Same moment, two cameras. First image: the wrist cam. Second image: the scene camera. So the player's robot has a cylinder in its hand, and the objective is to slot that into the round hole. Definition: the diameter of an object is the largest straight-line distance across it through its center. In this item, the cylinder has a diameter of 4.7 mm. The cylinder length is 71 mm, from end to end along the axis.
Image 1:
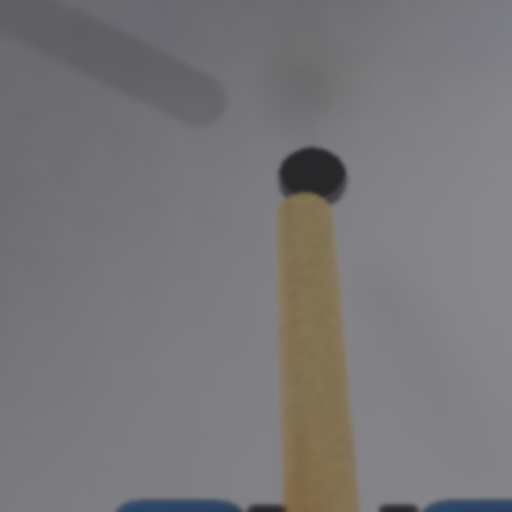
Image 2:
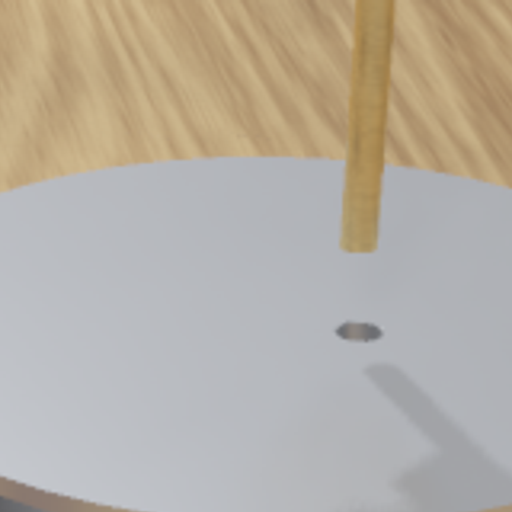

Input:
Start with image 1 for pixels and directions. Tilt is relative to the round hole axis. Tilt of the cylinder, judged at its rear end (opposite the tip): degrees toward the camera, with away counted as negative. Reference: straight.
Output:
-3°
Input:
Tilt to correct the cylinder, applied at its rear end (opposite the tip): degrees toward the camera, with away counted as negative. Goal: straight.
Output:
3°
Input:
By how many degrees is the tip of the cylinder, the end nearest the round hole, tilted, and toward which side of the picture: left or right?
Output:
2° to the left
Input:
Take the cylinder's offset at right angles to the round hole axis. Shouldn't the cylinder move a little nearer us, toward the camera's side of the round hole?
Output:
No
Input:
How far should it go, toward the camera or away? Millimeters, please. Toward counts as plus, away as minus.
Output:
-2.0 mm
